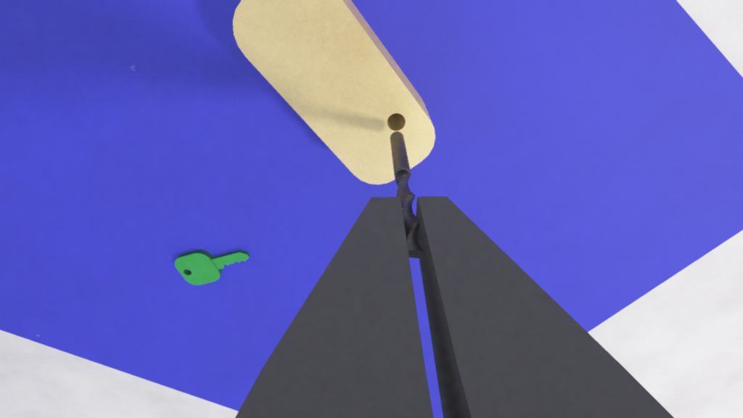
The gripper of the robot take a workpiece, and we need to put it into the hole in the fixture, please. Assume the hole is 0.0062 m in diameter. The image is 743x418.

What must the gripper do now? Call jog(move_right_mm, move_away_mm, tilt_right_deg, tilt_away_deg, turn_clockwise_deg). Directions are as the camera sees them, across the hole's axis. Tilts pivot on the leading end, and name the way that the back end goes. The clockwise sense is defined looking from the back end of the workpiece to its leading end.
jog(0.6, -2.3, 0, 0, 0)
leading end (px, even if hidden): [396, 137]
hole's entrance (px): [396, 122]
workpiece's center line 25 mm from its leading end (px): [402, 173]
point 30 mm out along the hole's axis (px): [402, 160]
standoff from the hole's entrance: 7.5 mm
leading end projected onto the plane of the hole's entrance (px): [395, 129]
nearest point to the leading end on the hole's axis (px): [397, 130]
